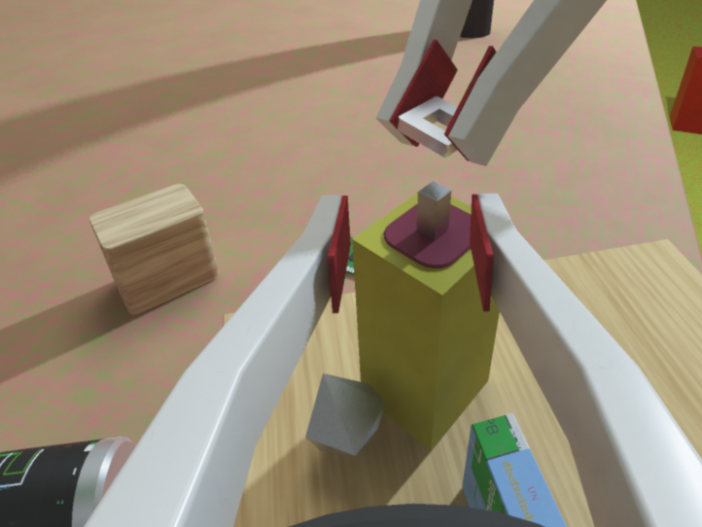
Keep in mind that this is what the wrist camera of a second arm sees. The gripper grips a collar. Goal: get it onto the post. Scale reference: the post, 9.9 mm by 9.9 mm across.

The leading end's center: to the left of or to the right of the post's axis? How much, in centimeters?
0.1 cm right
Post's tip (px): (434, 189)
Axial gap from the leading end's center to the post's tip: 2.8 cm
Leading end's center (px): (439, 132)
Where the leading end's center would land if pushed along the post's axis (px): (436, 190)
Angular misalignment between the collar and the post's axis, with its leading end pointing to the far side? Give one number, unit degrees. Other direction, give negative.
4
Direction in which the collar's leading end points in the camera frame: [-0.11, 0.78, 0.62]
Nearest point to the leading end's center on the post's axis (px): (437, 131)
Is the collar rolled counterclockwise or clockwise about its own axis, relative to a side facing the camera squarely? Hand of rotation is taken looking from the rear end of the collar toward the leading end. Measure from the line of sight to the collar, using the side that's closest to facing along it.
Clockwise
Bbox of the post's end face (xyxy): [420, 181, 449, 198]
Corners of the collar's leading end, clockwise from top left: (396, 130), (434, 108), (481, 134), (445, 159)
